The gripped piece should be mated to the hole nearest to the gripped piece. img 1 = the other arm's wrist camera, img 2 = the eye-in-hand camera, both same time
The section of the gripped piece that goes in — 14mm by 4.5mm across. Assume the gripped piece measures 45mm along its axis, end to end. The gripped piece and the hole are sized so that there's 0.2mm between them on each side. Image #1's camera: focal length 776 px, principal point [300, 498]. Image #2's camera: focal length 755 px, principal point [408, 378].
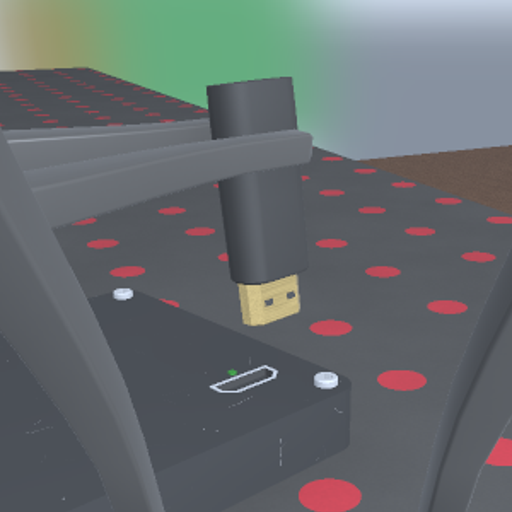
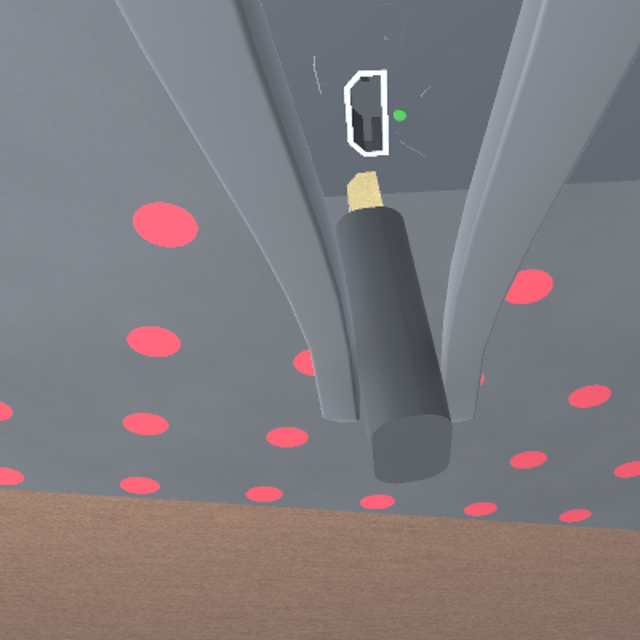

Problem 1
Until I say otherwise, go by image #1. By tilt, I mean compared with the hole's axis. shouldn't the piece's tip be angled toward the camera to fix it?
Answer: no
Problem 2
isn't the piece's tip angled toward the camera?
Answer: yes
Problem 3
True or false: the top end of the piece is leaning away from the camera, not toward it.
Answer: True
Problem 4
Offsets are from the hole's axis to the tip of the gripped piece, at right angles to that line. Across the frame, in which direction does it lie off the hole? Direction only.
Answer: right
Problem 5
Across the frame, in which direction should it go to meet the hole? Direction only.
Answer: left
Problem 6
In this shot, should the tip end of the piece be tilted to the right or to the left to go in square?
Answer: It should be tilted to the left.
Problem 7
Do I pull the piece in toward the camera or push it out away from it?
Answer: Pull it in toward the camera, 3.4 mm.
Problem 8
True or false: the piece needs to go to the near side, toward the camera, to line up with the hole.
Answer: True
